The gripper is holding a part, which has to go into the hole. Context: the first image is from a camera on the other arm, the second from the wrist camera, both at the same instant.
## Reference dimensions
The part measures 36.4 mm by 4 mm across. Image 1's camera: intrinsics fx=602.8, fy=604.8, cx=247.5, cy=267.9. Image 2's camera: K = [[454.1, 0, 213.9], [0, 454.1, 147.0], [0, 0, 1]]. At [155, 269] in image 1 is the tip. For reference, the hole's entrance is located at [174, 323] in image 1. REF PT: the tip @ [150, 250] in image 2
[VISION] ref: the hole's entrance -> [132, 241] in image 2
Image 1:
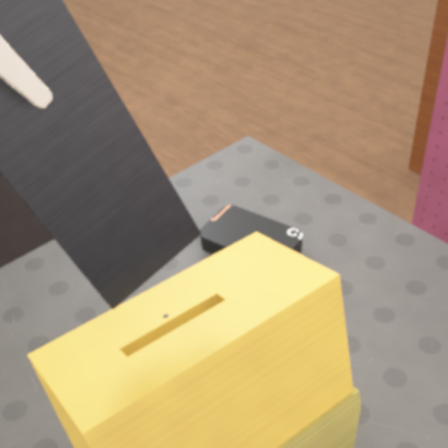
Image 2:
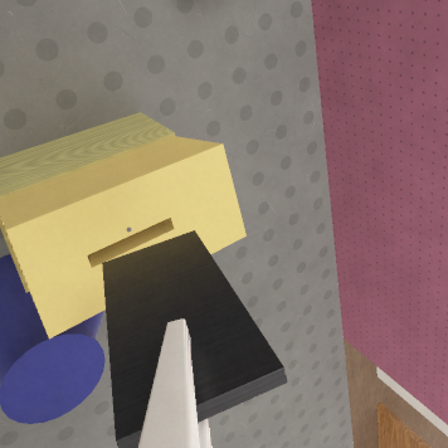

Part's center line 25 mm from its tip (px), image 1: [114, 209]
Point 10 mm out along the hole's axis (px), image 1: [166, 299]
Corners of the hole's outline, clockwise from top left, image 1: [119, 348], [216, 293], [226, 299], [127, 357]
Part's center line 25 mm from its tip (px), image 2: [161, 280]
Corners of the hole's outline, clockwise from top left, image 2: [87, 255], [170, 217], [174, 229], [91, 268]
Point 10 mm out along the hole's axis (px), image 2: [141, 248]
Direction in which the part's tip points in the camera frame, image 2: [-0.27, -0.17, 0.95]
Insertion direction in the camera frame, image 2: [-0.50, -0.09, 0.86]
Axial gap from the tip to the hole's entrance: 21 mm
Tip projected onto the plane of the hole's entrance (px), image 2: [132, 236]
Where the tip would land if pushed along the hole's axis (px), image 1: [172, 320]
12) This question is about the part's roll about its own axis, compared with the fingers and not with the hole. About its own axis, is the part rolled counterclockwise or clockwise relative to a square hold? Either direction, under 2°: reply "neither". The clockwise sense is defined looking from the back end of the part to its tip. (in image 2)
neither
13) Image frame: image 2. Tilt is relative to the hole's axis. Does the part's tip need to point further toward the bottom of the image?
Yes
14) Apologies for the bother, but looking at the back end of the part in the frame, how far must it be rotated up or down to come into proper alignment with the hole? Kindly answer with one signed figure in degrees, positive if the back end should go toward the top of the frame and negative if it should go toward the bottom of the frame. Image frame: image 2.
+4°
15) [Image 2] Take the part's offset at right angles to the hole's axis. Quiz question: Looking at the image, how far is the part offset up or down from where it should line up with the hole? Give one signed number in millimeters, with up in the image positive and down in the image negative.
+2 mm
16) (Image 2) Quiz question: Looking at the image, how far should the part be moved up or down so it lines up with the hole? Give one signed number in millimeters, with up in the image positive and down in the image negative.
-2 mm
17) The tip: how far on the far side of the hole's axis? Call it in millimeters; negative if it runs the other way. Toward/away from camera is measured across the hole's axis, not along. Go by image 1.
2
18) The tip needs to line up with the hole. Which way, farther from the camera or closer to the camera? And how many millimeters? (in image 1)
2 mm closer
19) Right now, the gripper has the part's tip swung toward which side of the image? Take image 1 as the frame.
Right
